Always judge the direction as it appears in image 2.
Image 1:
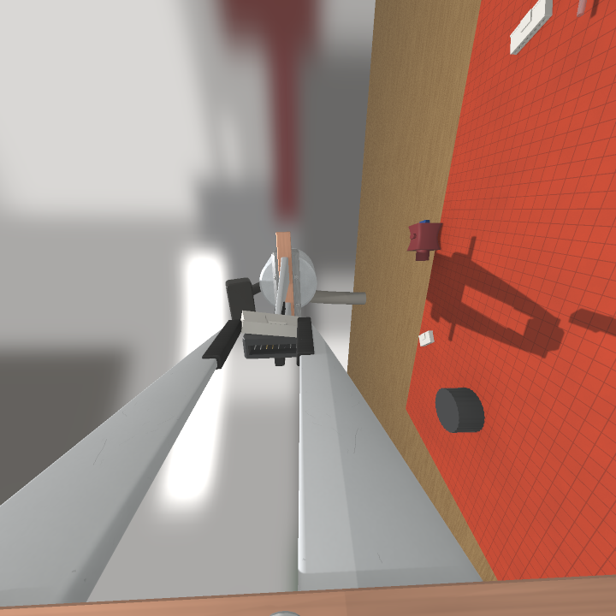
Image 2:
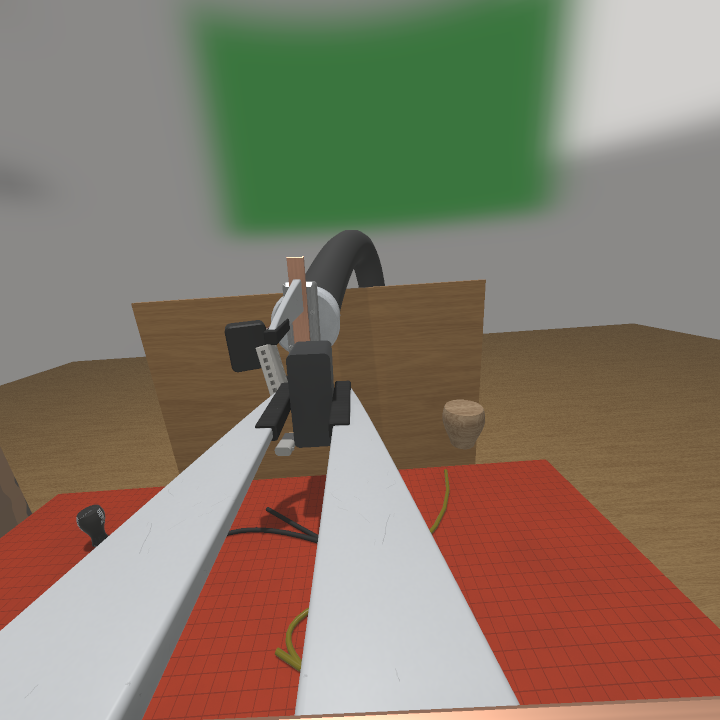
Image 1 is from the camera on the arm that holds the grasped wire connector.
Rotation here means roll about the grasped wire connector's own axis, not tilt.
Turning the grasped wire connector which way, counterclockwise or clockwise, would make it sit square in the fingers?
Clockwise
